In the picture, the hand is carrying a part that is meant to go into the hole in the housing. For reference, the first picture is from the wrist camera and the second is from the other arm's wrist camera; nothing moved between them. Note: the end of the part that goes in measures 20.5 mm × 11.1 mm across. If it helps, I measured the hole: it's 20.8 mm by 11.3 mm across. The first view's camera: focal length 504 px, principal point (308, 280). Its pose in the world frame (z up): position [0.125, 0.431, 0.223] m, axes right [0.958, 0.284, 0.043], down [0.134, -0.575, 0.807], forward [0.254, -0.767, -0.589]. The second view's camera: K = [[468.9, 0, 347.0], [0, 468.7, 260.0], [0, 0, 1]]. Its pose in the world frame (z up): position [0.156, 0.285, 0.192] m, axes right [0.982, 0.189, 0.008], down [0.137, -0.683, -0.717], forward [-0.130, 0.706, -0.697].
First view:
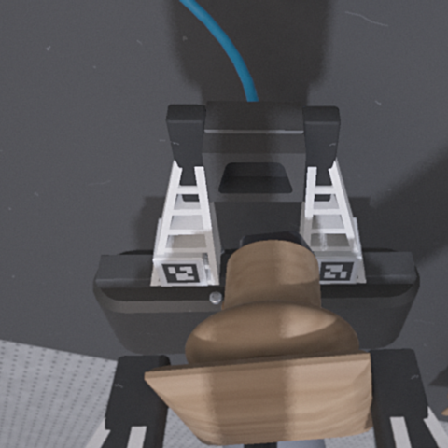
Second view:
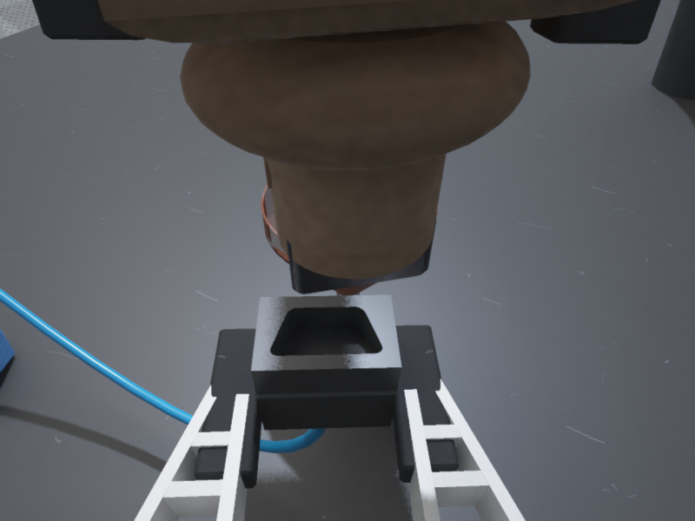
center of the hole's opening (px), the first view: (255, 178)
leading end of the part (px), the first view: (273, 246)
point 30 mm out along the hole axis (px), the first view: (254, 265)
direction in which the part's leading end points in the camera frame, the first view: [-0.03, -0.81, 0.59]
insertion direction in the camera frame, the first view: [-0.06, -0.81, 0.59]
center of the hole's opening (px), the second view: (326, 329)
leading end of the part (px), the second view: (354, 260)
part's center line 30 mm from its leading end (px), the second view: (357, 65)
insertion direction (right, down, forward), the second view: [-0.02, 0.72, 0.70]
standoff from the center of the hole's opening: 21.5 mm
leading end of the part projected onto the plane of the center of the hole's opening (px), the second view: (351, 343)
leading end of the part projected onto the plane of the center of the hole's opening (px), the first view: (272, 187)
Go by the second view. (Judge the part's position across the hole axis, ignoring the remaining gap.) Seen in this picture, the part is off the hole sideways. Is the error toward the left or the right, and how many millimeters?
Toward the right, 4.7 mm
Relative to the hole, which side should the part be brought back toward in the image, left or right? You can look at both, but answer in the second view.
Left
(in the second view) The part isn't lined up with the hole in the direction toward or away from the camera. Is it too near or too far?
Too near
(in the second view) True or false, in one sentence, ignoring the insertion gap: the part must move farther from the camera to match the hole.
True, it must move farther from the camera.
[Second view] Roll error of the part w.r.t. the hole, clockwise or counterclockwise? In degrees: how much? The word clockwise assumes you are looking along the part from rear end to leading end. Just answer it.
counterclockwise, 10°
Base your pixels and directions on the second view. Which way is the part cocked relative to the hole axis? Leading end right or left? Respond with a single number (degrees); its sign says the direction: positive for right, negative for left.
1
